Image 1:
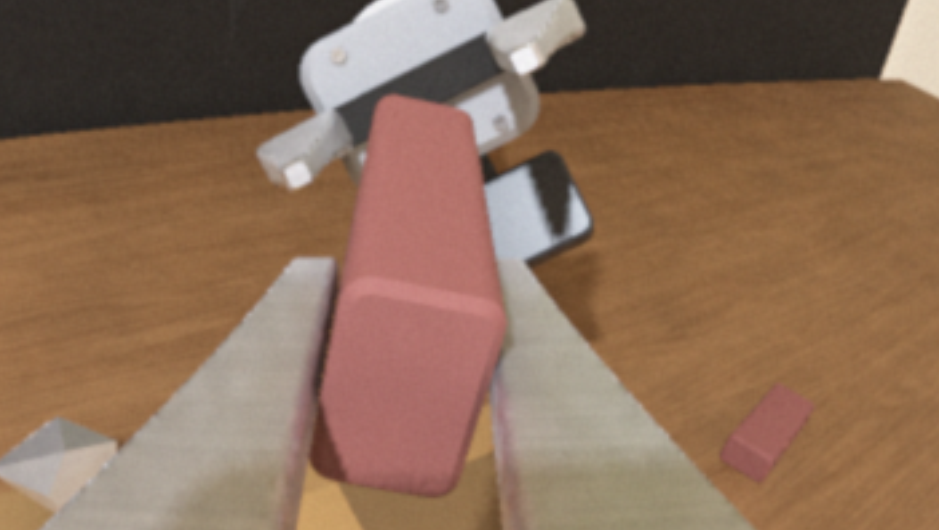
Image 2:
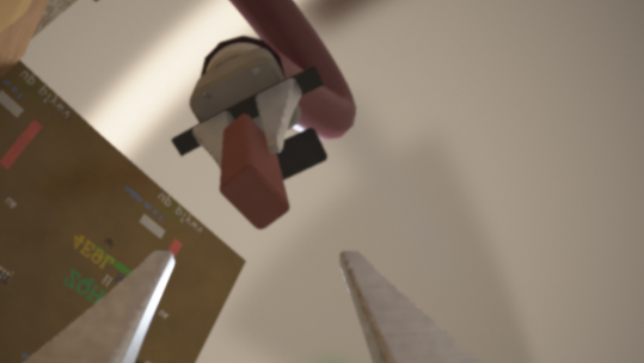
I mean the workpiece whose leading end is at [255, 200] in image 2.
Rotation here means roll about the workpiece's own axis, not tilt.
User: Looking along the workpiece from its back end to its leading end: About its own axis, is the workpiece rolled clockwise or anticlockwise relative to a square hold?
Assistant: clockwise
